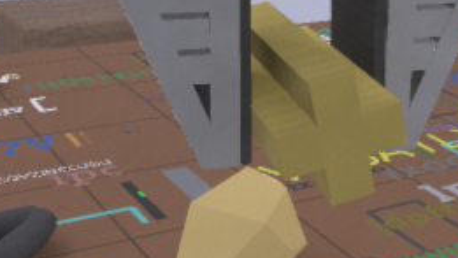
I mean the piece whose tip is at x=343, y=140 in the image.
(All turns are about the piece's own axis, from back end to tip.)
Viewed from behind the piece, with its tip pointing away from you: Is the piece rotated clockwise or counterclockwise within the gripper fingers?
clockwise
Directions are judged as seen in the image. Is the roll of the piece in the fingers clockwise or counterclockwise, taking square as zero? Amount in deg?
counterclockwise, 12 deg
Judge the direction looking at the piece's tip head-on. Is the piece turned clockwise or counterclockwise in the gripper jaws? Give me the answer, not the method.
counterclockwise
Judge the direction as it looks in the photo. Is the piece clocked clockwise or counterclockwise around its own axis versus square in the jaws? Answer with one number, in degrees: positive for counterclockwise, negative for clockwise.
12
